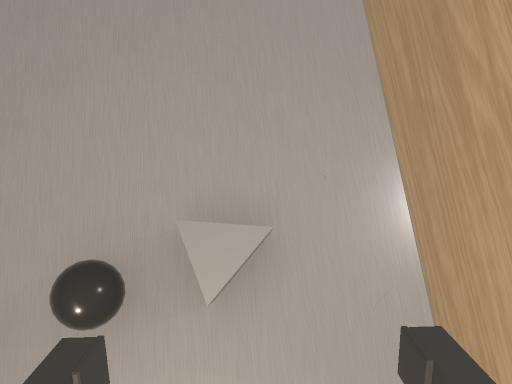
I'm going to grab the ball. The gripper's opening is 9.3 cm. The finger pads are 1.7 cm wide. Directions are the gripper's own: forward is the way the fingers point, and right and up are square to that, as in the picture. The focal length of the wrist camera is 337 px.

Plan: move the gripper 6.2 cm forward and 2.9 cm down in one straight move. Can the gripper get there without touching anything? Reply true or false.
true
